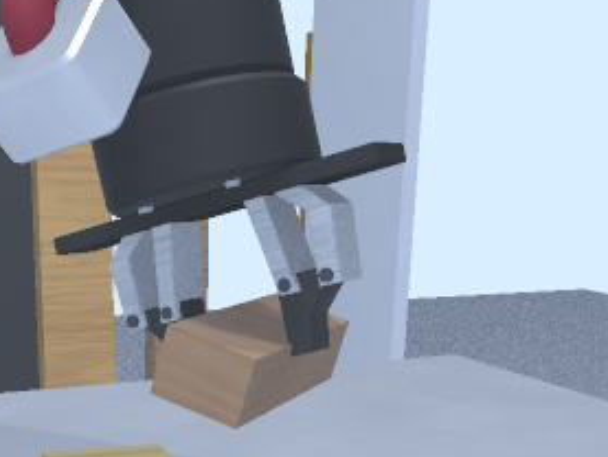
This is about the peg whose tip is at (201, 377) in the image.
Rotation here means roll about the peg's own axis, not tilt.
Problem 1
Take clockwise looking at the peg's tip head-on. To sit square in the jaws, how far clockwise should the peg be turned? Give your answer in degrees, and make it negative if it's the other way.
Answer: -32

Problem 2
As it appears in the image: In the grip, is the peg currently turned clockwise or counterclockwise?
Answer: Clockwise
